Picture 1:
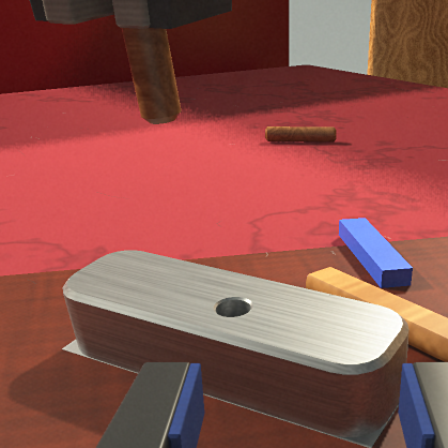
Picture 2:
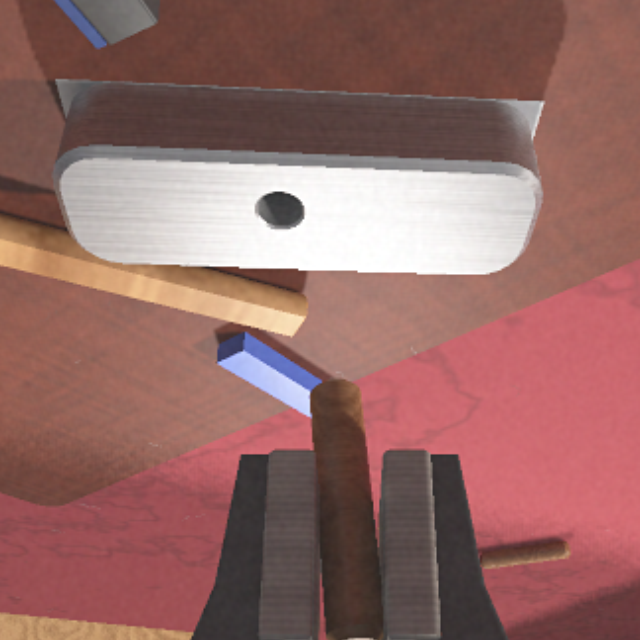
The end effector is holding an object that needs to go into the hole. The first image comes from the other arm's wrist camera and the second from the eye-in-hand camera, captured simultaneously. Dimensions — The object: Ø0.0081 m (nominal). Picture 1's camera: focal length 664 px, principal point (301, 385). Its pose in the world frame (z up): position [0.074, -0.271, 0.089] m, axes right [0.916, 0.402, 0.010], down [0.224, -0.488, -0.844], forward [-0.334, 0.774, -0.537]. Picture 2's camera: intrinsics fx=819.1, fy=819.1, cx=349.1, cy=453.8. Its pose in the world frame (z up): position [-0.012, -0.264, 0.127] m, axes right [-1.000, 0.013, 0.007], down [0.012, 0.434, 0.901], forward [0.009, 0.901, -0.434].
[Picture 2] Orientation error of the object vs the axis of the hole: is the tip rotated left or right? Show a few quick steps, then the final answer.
Tip at (334, 388)
30 mm back along its center line: (350, 564)
If it were straight, that would be at (335, 565)
The difference has a component of 14.8 px right
At about 7.21 px/mm, that's 14.8 / 7.21 = 2.1 mm
Its tail end leans asin(2.1 / 30) = 4° that way, so its tip points left
Answer: Left

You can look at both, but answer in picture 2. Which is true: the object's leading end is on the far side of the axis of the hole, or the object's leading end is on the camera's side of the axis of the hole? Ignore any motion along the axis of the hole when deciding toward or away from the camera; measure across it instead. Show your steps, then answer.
Picture 2: tip at (334, 388), hole at (279, 211)
Picture 1: tip at (162, 120), hole at (233, 306)
Let g be the gap along the axis, d the offset away from picture 2's camera, and s the offset to the right in picture 2
s ≈ 10.0 mm
In picture 2 it looks 26.0 mm out along the axis: 0.68 g + 0.73 d - 0.03 s = 26.0
In picture 1 it looks -10.0 mm across the axis (right is positive): 0.58 d - 0.81 s = -10.0
Solving: g = 42.2 mm, d = -3.3 mm
Answer: Camera's side
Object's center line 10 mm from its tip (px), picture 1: (151, 66)
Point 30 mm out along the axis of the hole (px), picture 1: (219, 182)
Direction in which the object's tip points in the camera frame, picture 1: [0.09, 0.81, 0.57]
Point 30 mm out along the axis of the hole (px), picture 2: (274, 337)
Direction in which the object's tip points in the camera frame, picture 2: [-0.08, -0.86, 0.51]
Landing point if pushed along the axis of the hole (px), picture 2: (334, 199)
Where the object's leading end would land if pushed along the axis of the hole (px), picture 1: (190, 304)
